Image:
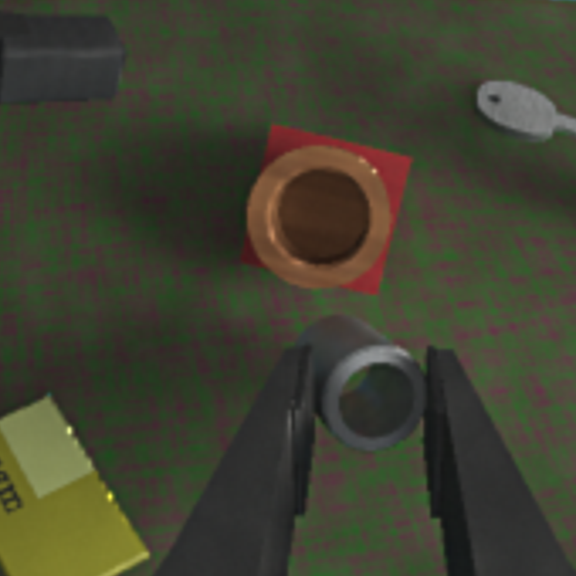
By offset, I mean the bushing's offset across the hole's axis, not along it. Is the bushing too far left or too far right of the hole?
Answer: right
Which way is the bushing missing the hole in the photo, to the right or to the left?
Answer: It's missing it to the right.
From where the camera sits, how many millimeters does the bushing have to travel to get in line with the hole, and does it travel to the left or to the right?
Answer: 3 mm, to the left
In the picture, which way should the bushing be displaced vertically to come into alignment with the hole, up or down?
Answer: Up
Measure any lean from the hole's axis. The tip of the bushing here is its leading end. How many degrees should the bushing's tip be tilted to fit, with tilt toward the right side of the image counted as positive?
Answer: 18.7°
